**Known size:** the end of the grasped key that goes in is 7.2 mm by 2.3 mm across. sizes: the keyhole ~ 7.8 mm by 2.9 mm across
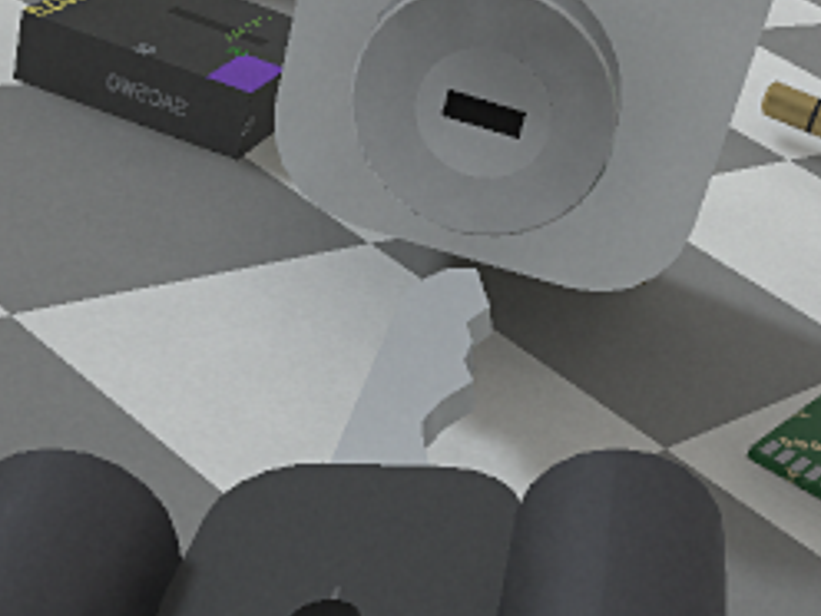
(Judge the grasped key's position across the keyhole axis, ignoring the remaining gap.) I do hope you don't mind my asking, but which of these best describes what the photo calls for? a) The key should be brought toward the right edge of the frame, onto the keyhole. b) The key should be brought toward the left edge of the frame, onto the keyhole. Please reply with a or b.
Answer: b
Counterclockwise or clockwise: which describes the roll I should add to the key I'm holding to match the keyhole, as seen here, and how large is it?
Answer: Clockwise, 18°.
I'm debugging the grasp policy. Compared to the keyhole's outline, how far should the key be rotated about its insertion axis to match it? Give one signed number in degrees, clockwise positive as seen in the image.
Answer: 18°
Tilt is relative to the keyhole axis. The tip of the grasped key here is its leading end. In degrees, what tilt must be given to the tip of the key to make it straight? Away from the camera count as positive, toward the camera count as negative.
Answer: +4°
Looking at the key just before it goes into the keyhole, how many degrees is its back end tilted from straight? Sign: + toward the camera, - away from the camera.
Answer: -4°
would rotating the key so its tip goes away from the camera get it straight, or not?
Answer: yes
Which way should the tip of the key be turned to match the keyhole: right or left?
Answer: Left
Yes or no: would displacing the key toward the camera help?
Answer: No
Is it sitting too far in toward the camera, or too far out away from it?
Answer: Too far in toward the camera
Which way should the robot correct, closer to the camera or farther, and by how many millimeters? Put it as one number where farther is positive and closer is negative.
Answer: +1.7 mm
